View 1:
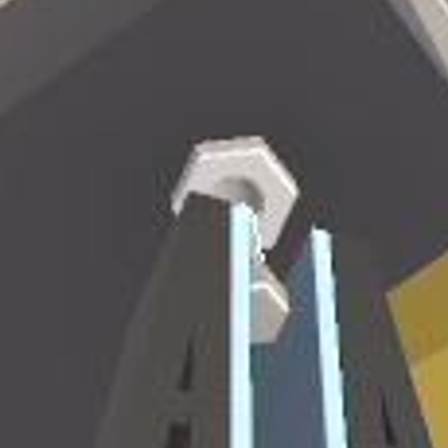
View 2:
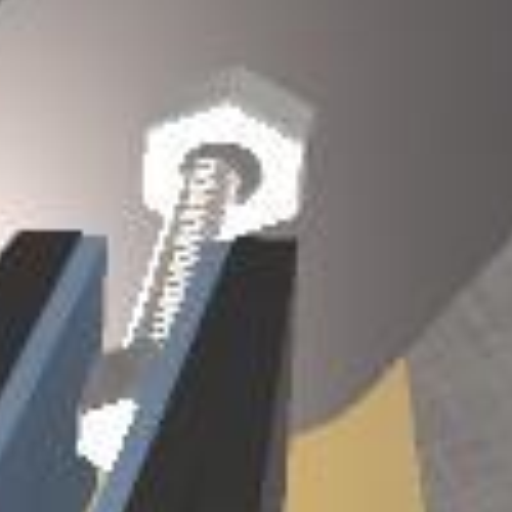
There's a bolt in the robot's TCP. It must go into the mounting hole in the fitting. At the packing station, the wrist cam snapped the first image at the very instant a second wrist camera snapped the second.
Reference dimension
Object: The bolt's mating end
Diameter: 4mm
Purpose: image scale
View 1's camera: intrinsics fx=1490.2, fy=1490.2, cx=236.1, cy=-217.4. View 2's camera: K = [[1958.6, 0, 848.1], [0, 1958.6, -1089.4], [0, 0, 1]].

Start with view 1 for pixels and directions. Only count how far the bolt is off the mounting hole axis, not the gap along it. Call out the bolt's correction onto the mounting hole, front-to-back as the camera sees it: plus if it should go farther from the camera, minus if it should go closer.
-1.2 mm
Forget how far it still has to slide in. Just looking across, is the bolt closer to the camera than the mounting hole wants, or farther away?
farther away
